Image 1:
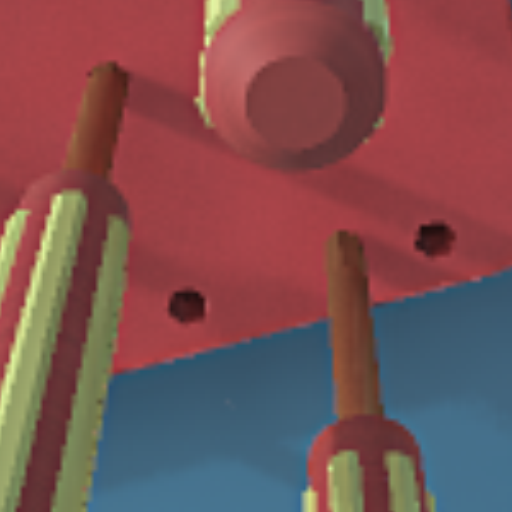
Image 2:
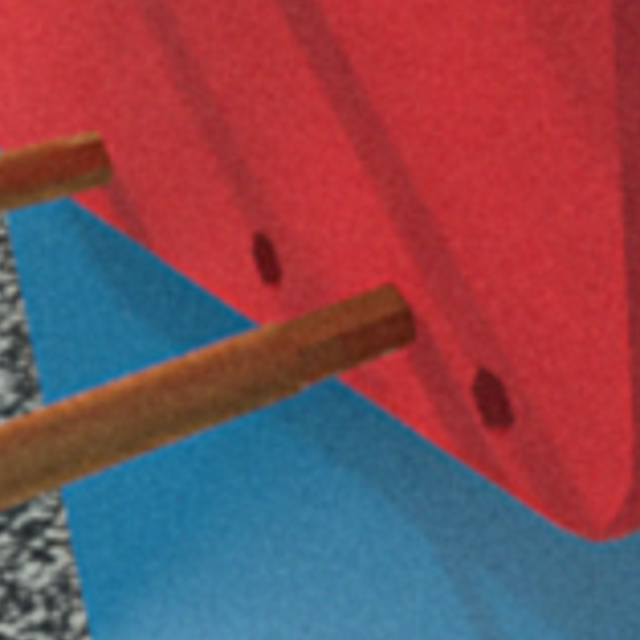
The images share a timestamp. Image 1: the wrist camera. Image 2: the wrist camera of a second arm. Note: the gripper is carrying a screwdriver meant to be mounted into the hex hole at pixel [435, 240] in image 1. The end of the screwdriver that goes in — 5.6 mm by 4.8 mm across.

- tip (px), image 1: (343,245)
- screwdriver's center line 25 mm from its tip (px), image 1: (353,346)
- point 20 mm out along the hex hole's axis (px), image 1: (447,312)
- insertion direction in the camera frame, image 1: [-0.01, -0.31, 0.95]
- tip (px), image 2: (399,314)
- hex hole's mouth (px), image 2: (492,403)
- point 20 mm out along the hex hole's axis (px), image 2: (245,490)
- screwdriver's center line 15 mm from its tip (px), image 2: (224,381)
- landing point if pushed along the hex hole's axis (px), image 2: (403,313)
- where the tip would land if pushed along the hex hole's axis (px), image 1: (343,244)
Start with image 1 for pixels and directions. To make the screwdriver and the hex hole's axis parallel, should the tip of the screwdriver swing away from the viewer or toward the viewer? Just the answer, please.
away
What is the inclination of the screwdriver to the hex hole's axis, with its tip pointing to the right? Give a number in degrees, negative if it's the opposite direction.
-0.7
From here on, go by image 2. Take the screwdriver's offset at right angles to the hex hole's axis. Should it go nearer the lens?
Yes
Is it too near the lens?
No
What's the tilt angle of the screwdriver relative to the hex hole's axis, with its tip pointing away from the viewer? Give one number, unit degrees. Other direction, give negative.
-1.2
